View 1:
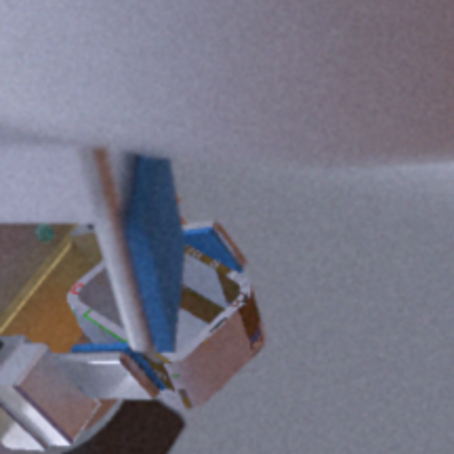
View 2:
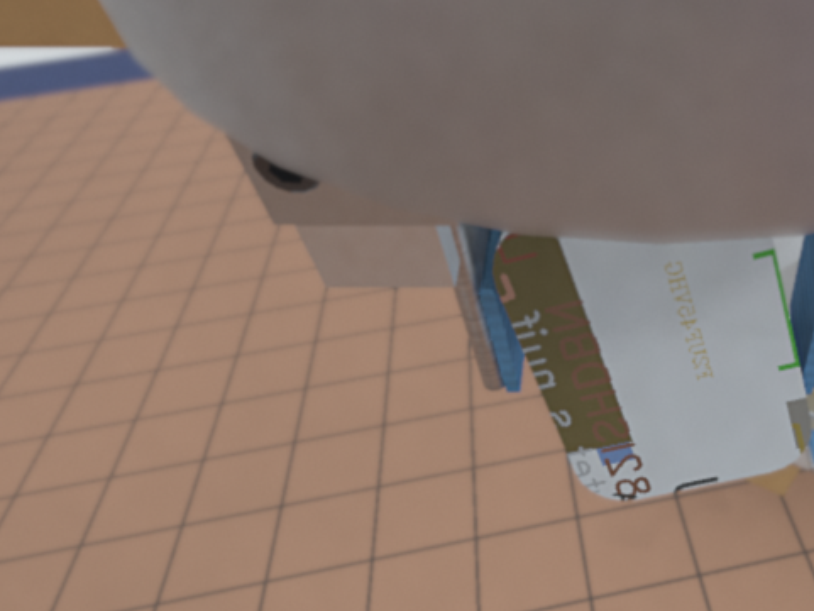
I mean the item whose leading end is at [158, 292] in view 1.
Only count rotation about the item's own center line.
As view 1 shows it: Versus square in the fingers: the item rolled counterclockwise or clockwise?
Clockwise

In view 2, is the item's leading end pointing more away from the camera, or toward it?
Away

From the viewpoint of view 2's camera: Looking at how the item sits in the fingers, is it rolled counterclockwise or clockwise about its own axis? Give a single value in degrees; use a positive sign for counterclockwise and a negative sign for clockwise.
15

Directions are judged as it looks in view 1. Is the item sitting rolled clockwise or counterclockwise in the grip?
Clockwise
